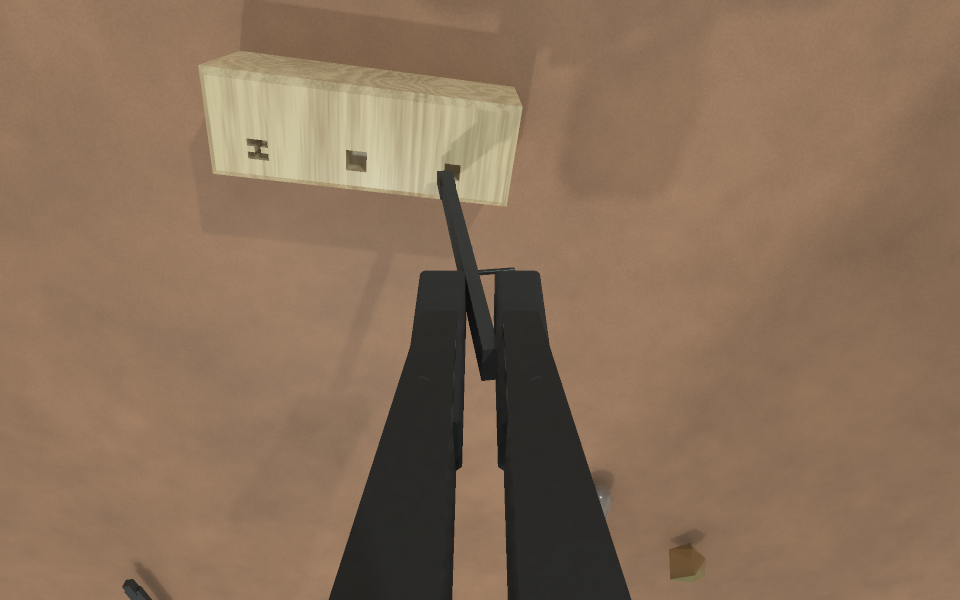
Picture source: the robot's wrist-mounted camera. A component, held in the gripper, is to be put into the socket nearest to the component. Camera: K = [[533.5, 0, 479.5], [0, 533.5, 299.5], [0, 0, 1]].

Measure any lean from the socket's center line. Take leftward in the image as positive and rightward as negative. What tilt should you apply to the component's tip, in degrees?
-9.1°
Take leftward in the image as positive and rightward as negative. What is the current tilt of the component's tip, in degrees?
9.1°
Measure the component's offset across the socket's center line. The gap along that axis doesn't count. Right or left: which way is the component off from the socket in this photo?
It's off to the left.
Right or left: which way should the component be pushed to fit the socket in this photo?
It should be pushed to the right.
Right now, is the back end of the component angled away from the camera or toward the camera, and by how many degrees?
Away from the camera, 7.7 degrees
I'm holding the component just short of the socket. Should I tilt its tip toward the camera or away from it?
Away from the camera.
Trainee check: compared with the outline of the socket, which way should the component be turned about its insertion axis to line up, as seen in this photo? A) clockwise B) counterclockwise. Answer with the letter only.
A
